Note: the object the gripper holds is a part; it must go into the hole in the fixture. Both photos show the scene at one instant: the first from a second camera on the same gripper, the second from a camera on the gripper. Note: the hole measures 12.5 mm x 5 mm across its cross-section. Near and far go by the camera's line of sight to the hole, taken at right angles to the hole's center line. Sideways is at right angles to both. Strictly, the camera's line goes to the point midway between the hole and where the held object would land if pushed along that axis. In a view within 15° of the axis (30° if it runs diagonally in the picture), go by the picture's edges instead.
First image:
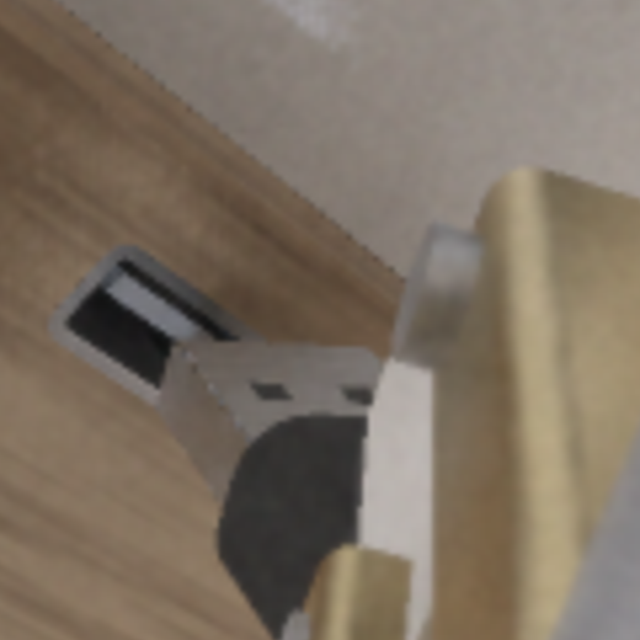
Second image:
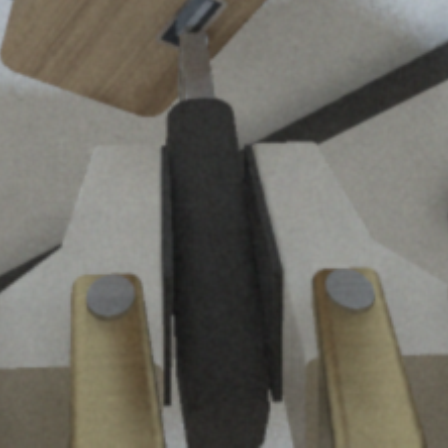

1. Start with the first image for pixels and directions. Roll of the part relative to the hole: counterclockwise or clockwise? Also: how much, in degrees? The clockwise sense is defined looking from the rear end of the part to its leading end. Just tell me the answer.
Counterclockwise, 29.7°
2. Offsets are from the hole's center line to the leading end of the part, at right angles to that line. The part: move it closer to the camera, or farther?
Closer
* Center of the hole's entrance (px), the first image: (168, 343)
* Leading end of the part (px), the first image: (263, 377)
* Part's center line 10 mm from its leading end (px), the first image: (337, 474)
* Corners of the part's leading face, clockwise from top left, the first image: (172, 335), (370, 346), (348, 416), (152, 409)
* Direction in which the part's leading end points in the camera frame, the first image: [-0.45, -0.59, 0.67]
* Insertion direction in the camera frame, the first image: [-0.46, -0.62, 0.64]
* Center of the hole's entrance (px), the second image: (190, 21)
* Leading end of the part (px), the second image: (191, 57)
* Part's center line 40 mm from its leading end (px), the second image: (223, 386)
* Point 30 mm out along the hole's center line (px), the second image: (201, 225)
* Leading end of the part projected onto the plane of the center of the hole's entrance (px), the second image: (191, 38)
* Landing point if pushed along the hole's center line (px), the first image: (237, 342)
